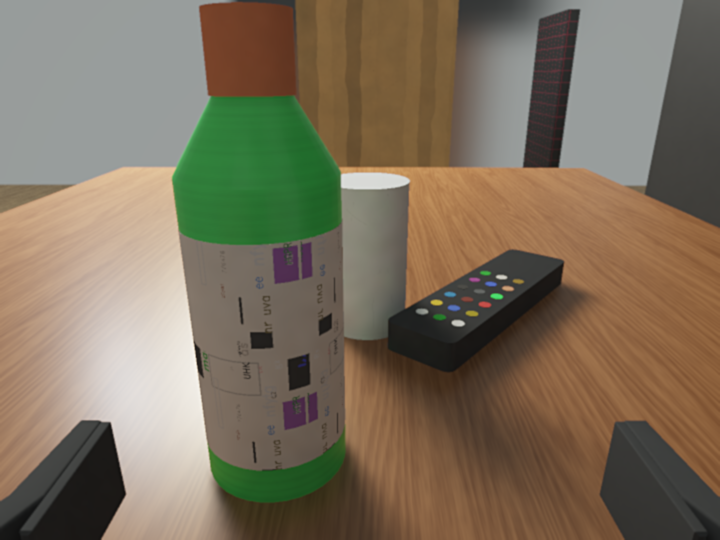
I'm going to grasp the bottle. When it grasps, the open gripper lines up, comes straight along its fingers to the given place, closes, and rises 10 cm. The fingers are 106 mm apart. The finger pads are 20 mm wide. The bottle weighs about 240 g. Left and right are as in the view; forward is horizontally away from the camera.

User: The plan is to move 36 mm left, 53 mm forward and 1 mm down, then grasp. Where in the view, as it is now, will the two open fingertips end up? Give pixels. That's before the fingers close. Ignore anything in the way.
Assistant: [80, 341] and [416, 341]

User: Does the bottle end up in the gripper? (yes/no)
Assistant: no

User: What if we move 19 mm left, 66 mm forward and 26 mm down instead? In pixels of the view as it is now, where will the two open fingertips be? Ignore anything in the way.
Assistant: [159, 387] and [456, 387]

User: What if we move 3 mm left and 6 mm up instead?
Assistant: [100, 434] and [596, 434]

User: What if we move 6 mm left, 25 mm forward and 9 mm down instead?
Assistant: [141, 420] and [535, 420]

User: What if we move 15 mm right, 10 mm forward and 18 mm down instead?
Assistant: [210, 487] and [636, 488]

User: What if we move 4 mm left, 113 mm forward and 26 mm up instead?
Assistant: [220, 212] and [482, 211]

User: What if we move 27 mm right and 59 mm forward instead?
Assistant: [281, 331] and [608, 331]
